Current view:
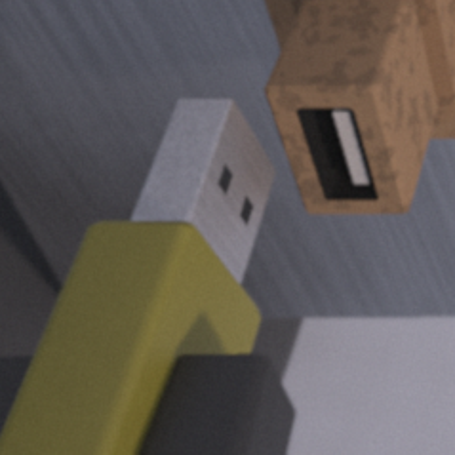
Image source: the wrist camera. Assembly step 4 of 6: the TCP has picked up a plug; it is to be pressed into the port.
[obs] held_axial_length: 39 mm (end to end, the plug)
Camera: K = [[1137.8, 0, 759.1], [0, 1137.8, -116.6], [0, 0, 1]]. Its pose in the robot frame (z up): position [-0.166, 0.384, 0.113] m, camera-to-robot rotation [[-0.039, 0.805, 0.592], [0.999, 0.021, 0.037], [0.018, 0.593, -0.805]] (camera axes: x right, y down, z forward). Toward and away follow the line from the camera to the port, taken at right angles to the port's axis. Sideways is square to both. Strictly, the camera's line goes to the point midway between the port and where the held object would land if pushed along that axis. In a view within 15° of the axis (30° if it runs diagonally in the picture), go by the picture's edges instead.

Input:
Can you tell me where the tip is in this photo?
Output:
x=230, y=134
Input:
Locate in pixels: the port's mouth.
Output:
x=338, y=156
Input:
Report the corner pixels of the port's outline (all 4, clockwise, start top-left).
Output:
x=294, y=107, x=353, y=107, x=379, y=201, x=325, y=201
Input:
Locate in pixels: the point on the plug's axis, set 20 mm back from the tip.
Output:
x=145, y=373
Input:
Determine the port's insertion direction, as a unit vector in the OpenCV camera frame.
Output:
[-0.02, -0.59, 0.81]
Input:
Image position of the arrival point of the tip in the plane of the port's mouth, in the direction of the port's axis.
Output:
x=235, y=123
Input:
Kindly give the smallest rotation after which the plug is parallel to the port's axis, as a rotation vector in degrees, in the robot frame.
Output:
[0, -10, 0]
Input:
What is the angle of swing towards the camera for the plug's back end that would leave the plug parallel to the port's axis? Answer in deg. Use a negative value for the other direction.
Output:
9
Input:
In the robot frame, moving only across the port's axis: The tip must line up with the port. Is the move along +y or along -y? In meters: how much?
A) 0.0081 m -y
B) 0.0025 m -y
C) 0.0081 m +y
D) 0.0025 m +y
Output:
C
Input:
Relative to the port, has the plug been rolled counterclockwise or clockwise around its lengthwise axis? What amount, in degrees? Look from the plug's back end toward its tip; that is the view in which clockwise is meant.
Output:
Counterclockwise, 1°
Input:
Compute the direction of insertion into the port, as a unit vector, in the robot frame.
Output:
[0.00, 0.00, -1.00]
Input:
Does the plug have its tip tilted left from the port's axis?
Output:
Yes
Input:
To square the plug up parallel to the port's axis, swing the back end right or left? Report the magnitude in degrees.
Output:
Left, 4°
